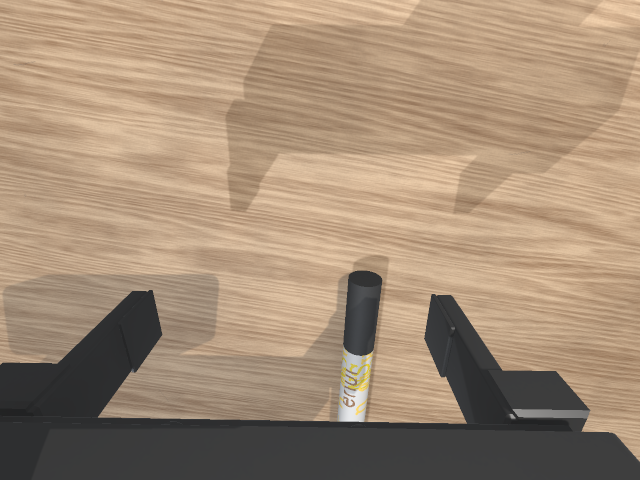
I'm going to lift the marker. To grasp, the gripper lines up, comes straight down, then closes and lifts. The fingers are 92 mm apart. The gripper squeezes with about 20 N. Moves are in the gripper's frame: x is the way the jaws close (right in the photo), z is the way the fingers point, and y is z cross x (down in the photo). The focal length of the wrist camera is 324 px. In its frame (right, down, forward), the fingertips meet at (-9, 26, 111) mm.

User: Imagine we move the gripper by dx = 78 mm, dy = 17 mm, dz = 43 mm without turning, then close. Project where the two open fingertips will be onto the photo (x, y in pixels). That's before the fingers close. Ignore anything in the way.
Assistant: (366, 291) and (557, 294)

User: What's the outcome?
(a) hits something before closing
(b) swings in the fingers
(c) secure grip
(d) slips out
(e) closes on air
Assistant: a
